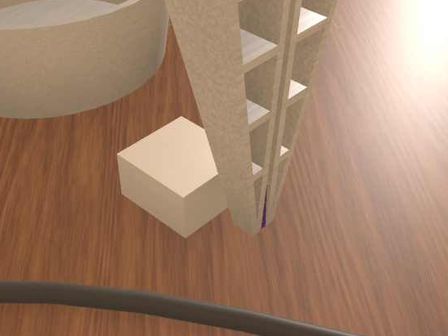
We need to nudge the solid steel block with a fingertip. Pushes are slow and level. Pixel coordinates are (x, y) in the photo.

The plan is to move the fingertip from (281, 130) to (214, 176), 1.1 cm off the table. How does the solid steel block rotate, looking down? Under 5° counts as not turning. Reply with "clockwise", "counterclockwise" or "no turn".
clockwise
